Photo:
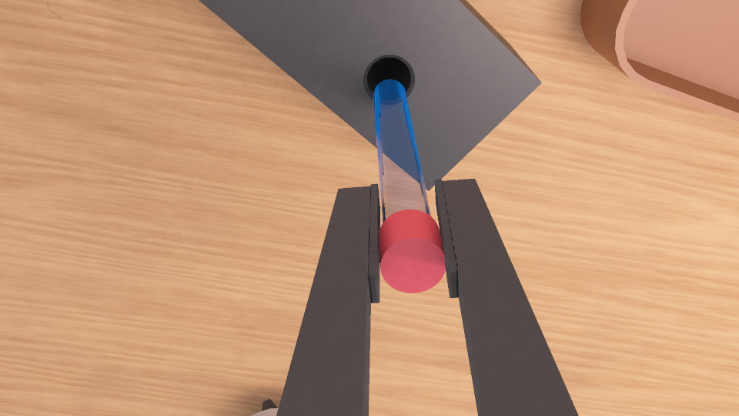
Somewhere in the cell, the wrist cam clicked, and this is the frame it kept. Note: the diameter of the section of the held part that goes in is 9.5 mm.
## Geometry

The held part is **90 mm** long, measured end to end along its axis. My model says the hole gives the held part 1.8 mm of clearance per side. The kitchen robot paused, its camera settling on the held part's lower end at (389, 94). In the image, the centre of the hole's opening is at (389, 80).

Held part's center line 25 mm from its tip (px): (393, 125)
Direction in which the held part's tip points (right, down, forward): [-0.03, -0.48, 0.87]
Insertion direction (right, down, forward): [-0.03, -0.48, 0.88]
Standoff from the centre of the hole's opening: 2.0 mm
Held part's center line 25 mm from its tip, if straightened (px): (394, 125)
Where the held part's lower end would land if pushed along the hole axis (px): (389, 91)
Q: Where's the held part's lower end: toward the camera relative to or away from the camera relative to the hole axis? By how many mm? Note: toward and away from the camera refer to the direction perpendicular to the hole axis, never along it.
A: Away, 3.5 mm
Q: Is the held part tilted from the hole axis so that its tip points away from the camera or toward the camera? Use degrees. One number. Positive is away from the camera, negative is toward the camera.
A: 0
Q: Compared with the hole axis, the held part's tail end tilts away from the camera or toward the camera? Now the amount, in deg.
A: 0°
